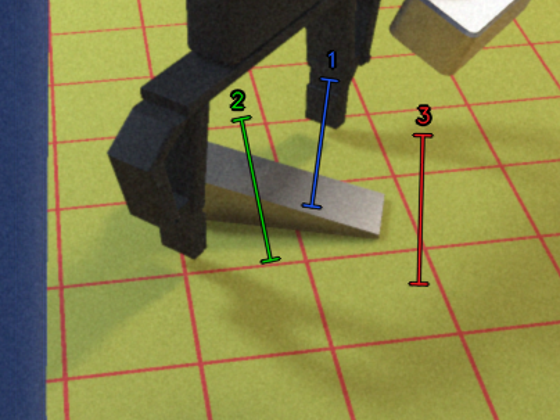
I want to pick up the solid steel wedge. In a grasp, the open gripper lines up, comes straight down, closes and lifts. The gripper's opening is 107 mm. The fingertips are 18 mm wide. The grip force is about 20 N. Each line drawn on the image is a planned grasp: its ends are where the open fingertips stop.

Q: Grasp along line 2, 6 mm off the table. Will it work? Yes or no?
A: Yes
